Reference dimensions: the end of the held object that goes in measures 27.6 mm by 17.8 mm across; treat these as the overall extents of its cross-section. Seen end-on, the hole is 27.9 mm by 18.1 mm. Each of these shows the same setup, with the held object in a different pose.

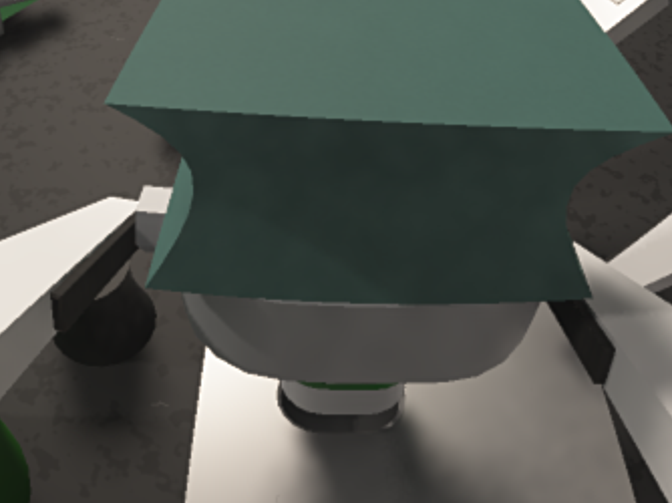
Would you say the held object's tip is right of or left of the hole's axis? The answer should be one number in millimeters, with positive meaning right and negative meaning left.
0.0
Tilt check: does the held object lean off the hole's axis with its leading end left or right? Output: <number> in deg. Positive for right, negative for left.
-0.1
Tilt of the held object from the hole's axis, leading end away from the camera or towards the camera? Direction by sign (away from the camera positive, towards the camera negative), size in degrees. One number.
0.0
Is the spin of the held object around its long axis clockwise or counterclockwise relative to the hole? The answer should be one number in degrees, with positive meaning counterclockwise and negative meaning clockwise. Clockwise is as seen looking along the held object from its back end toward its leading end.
0.0
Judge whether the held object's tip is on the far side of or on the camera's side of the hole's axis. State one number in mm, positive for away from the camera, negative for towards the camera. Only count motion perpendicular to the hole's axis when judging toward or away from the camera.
0.0
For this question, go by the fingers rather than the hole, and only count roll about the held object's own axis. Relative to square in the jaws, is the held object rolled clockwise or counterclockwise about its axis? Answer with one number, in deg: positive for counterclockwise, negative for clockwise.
+4.4
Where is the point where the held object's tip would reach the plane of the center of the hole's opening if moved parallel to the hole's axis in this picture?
[341, 395]

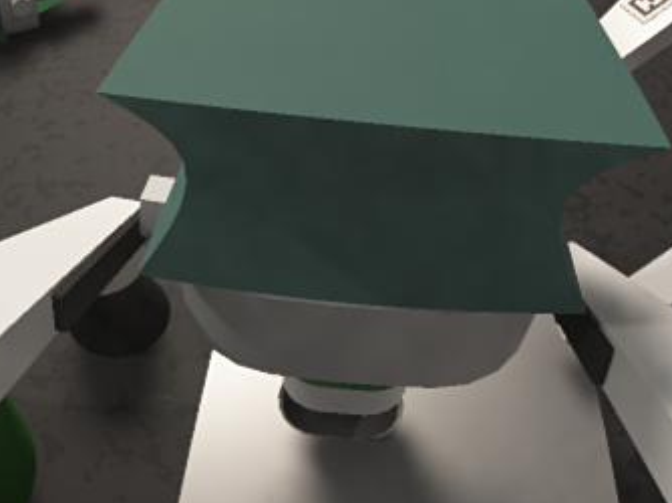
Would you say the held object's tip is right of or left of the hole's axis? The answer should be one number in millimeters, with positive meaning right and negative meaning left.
0.0
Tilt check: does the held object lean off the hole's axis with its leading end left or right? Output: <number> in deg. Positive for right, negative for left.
0.0
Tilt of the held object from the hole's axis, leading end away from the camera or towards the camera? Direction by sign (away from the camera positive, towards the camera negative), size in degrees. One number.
0.0
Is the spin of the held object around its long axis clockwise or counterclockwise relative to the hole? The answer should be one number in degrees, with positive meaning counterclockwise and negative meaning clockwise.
0.0
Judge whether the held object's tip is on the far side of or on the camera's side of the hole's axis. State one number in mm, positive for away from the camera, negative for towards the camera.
0.0
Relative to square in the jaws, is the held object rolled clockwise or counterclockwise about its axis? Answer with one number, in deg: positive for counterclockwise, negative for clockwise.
0.0
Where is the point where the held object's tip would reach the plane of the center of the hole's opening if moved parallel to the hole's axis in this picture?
[341, 401]

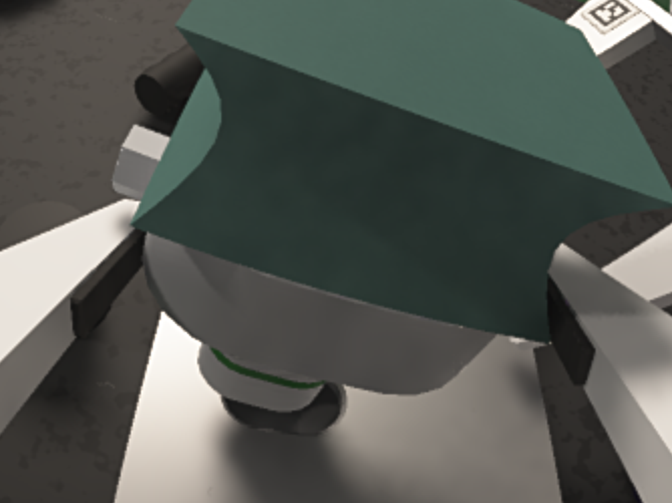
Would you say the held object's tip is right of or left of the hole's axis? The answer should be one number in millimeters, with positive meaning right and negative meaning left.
-6.6
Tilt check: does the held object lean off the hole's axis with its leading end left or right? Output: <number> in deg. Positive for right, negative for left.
-11.6
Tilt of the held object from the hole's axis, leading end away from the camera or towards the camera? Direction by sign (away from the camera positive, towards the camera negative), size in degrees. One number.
-1.2
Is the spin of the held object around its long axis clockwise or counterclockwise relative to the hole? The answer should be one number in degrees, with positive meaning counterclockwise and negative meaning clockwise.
-2.0
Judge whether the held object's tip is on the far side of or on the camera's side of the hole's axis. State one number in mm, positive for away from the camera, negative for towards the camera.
-0.4
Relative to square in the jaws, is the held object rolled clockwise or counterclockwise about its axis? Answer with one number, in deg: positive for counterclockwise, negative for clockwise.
+0.3
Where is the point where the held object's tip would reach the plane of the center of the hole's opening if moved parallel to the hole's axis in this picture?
[255, 392]
